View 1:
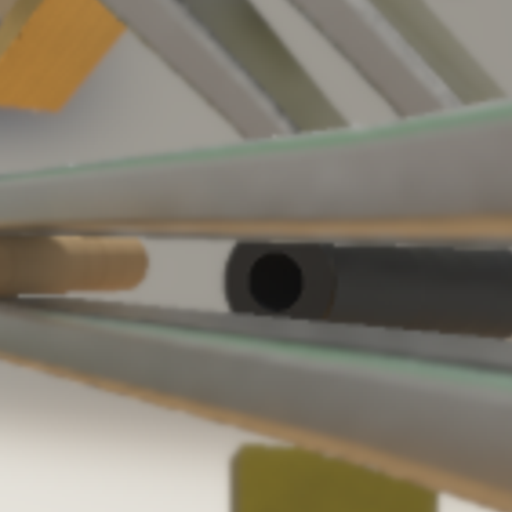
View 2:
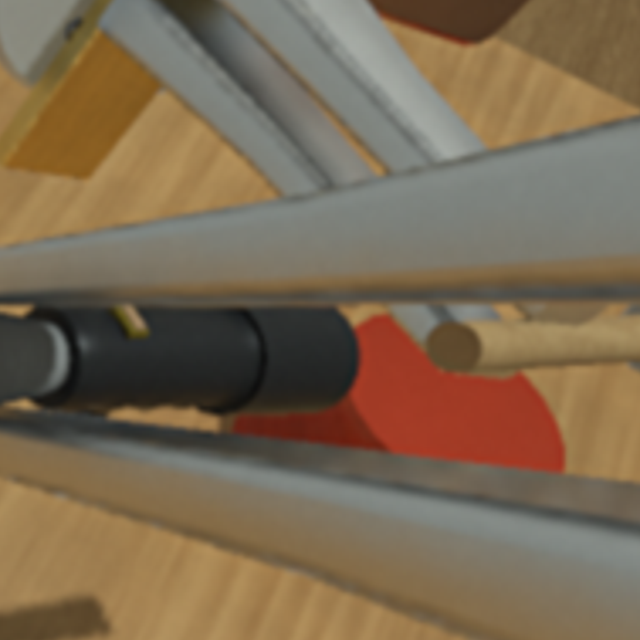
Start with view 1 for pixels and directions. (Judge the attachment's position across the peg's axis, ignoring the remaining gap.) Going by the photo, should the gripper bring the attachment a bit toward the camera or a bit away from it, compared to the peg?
A bit away from the camera, 2 mm.

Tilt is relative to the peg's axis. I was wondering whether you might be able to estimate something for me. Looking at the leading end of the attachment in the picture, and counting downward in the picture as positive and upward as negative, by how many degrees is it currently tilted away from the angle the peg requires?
-4°

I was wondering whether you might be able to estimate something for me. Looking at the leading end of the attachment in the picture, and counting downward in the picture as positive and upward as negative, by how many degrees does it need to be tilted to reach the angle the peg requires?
+4°

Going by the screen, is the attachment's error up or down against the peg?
The error is down on the screen.

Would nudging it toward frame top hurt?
No

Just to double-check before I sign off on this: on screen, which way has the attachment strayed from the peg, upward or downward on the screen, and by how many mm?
Downward, 2 mm

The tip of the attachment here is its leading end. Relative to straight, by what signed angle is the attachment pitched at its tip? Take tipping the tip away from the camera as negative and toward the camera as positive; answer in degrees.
-4°
